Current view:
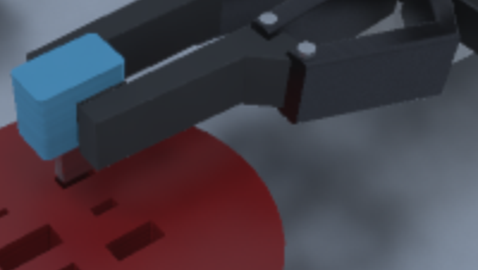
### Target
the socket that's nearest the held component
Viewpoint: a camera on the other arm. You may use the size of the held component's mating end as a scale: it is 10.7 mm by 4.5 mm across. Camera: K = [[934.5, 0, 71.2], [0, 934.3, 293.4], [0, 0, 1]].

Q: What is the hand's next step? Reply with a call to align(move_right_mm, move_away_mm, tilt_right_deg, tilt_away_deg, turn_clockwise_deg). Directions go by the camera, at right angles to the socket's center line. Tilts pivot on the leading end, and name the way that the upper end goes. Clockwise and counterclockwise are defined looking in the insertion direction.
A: align(-0.2, -0.1, 0, 0, 0)
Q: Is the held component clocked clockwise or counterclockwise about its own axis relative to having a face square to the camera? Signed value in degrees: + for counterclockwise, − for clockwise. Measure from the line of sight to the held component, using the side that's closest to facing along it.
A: 30
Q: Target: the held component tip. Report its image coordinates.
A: (75, 171)
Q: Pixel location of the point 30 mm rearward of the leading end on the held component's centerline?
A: (69, 89)
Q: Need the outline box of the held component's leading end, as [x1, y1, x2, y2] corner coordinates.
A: [56, 159, 94, 183]
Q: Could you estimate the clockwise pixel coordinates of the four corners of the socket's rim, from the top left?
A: (54, 178), (86, 162), (96, 172), (63, 189)
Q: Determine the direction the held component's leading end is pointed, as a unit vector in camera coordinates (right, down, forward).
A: [0.06, 0.60, 0.80]
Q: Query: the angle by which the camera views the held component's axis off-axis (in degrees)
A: 44°
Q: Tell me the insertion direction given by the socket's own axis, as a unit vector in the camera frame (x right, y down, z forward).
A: [0.06, 0.59, 0.80]
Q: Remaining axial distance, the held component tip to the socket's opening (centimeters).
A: 0.17 cm
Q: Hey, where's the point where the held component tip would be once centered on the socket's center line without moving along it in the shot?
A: (74, 171)
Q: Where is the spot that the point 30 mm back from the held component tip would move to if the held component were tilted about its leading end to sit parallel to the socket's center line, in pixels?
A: (68, 90)
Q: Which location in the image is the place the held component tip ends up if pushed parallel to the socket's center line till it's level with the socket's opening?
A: (75, 175)
